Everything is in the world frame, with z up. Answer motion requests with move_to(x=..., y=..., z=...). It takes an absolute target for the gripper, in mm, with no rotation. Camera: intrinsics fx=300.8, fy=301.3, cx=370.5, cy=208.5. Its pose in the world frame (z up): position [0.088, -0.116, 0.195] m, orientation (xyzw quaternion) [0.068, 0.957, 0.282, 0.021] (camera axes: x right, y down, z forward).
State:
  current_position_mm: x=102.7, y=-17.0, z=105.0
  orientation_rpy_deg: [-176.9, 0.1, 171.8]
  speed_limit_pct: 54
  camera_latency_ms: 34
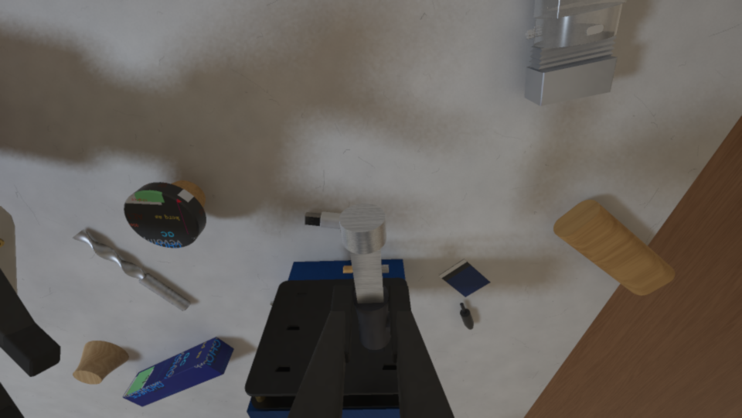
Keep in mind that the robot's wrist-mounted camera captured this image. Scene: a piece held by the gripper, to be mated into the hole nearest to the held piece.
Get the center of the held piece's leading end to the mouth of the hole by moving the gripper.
move_to(x=97.7, y=1.8, z=103.8)

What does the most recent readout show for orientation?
[-176.9, 0.1, 171.8]
